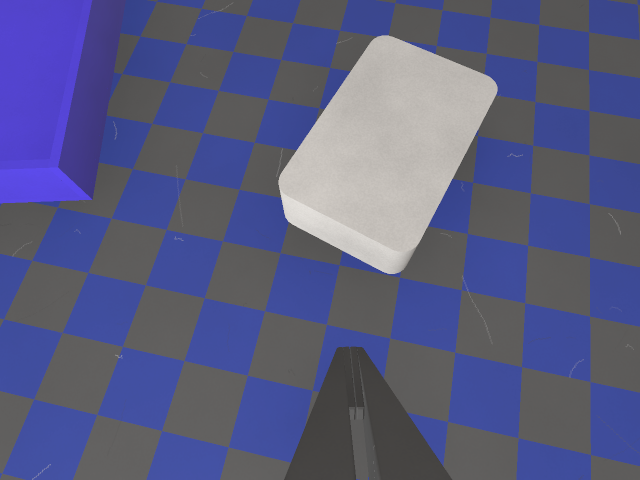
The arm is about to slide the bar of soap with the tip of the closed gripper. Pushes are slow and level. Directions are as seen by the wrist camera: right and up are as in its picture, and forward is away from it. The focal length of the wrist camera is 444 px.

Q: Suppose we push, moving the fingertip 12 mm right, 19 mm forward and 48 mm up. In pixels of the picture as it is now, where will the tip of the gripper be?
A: (374, 226)

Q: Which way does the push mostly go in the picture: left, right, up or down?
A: up

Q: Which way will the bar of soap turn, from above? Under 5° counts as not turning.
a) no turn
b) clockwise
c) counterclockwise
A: a
